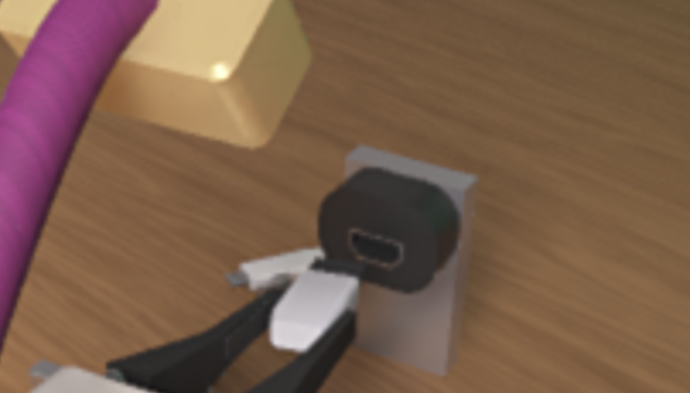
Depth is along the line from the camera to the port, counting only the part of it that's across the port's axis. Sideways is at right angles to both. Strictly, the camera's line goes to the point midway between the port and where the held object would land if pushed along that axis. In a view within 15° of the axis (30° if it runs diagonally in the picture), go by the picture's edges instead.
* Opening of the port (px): (375, 249)
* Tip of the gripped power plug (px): (341, 271)
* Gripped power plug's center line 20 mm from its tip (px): (322, 298)
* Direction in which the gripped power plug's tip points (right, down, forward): [0.22, -0.50, 0.84]
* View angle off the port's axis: 38.6°
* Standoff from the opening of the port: 11.3 mm
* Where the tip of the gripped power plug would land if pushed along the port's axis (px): (358, 254)
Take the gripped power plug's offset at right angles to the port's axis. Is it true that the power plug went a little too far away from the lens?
Yes
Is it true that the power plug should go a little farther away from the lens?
No
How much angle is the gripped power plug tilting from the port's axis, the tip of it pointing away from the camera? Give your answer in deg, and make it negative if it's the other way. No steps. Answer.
+12.5
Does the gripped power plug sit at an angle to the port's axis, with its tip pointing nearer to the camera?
No
